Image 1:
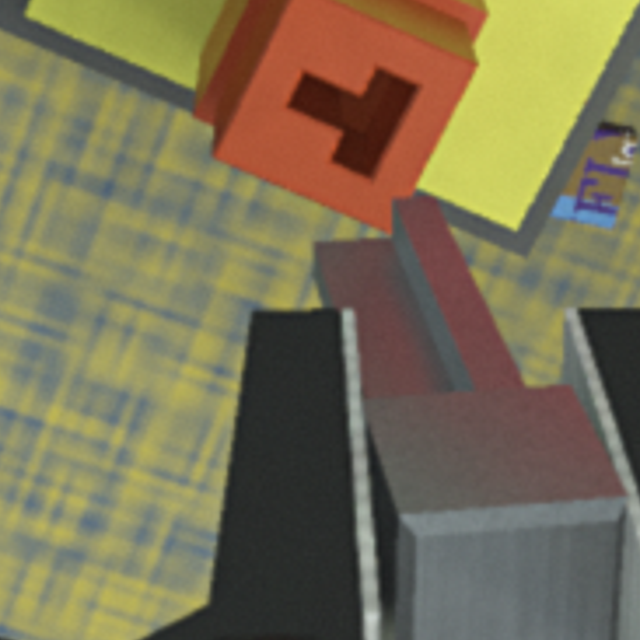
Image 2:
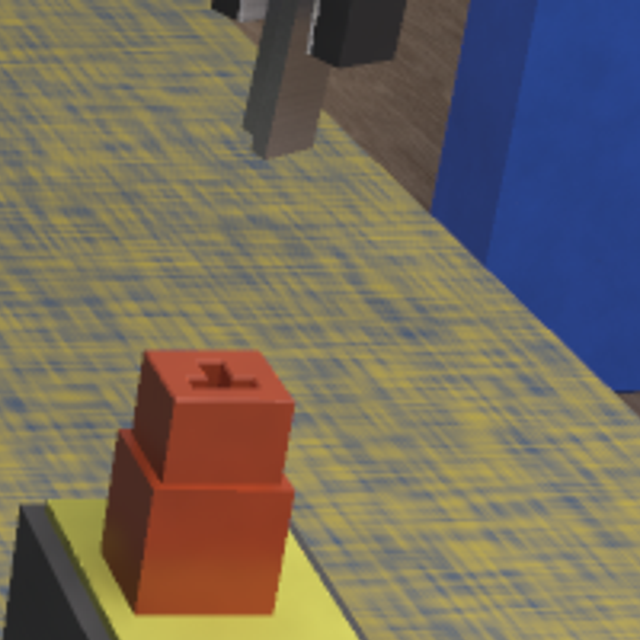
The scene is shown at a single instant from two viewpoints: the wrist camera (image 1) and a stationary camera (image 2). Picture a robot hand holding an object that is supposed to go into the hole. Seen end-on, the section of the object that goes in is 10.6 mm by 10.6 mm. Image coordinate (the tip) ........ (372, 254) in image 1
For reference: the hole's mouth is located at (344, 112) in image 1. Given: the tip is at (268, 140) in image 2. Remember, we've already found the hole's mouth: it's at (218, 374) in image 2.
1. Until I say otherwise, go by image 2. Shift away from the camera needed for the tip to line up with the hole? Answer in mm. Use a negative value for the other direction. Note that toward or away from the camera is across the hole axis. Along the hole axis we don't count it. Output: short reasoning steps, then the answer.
Image 2: tip at (268, 140), hole at (218, 374)
Image 1: tip at (372, 254), hole at (344, 112)
Let g be the gap along the axis, d the offset away from image 2's camera, and s the offset to the right in image 2
s ≈ 2.0 mm
In image 2 it looks 39.6 mm out along the axis: 0.92 g + 0.38 d = 39.6
In image 1 it looks 12.5 mm out along the axis: 0.33 g - 0.72 d - 0.61 s = 12.5
Solving: g = 42.8 mm, d = 0.6 mm
=> -0.6
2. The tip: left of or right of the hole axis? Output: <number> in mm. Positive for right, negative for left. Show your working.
Tip at (268, 140), hole at (218, 374)
Gap along the axis ≈ 42.7 mm
Pushed straight in, it lands at (230, 375)
Its miss has a component of 11.8 px right
Scale that way ≈ 5.75 px/mm
Offset = 11.8 / 5.75 = 2.1 mm
=> +2.1
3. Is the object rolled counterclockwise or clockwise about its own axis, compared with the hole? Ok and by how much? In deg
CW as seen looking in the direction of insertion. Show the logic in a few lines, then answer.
Across its tip, its midline runs from (248, 126) to (288, 154)
Matched to the hole, that would run from (260, 124) to (276, 155)
So it's rolled about 25° counterclockwise
=> 25° counterclockwise
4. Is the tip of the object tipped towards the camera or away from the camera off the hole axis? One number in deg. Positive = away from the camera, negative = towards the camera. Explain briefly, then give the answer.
If it were straight, the object would be seen about 71° from end-on
It's seen about 63° from end-on
Its tail end leans 71 - 63 = 8° towards the camera, so its tip points away from the camera
=> +8
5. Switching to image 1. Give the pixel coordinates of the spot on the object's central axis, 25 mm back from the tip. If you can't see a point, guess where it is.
(431, 403)
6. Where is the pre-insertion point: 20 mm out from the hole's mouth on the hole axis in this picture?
(350, 179)
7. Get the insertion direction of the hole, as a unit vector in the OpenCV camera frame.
[-0.02, -0.29, 0.96]
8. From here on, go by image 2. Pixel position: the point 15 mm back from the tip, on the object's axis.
(286, 58)
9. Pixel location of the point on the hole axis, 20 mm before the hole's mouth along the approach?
(236, 266)
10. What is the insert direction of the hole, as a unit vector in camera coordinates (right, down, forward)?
[-0.08, 0.84, 0.54]
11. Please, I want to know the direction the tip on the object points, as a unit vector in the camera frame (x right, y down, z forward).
[-0.10, 0.75, 0.65]
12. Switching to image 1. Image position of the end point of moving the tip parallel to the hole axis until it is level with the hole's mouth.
(354, 96)
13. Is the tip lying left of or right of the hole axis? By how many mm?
1.3 mm right
